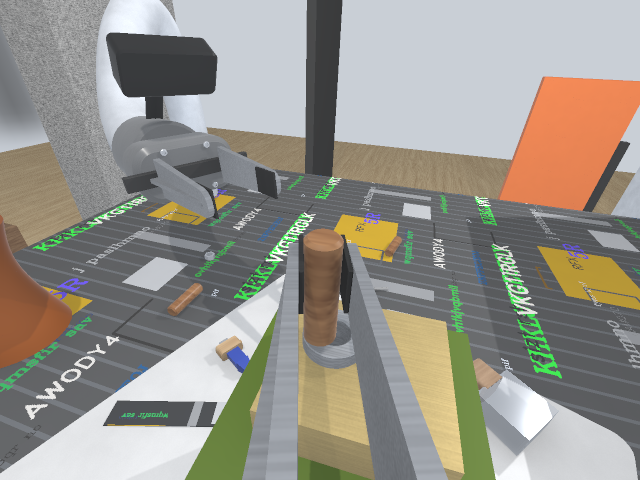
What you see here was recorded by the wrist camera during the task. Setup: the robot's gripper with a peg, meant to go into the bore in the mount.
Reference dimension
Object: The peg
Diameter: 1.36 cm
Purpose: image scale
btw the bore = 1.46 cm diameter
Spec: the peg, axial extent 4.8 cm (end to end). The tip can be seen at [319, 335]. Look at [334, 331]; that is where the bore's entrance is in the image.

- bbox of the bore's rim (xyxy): [318, 318, 351, 344]
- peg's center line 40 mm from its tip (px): [322, 257]
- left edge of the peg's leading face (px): [306, 334]
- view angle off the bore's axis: 43°
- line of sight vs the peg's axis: 41°
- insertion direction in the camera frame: [-0.04, 0.85, 0.53]
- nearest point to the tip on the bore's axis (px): [335, 327]
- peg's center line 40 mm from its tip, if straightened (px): [323, 256]
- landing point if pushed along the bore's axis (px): [319, 338]
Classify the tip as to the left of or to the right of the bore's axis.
left
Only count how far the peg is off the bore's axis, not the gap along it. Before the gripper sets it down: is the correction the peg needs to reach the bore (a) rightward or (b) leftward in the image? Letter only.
a
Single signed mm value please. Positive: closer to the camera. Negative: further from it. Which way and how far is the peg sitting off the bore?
5.0
